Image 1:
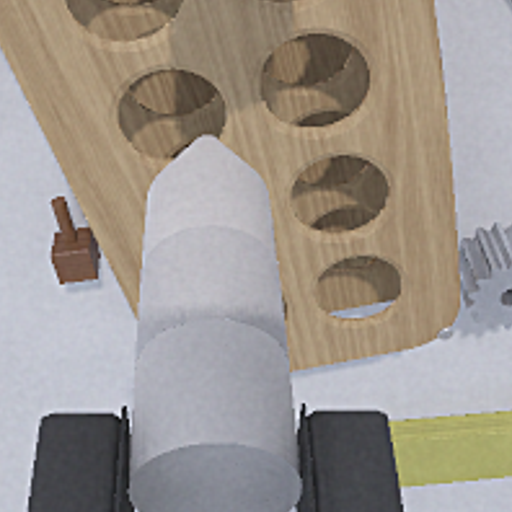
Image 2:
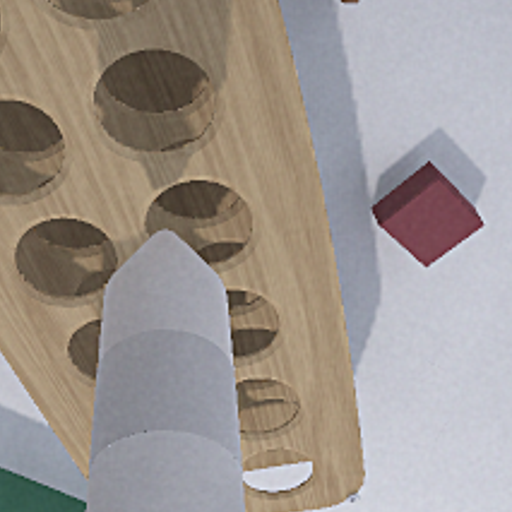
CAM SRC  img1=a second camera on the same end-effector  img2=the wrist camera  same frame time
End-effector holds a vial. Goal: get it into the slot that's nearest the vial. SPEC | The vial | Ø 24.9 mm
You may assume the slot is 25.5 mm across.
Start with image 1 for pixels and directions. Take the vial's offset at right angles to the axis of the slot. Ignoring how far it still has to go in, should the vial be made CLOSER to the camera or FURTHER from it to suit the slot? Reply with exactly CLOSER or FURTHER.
CLOSER

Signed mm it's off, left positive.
-8 mm

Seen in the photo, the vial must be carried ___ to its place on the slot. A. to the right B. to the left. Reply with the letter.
B

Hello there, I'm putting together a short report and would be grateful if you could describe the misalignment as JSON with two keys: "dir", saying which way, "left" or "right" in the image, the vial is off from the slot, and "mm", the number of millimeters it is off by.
{"dir": "right", "mm": 8}
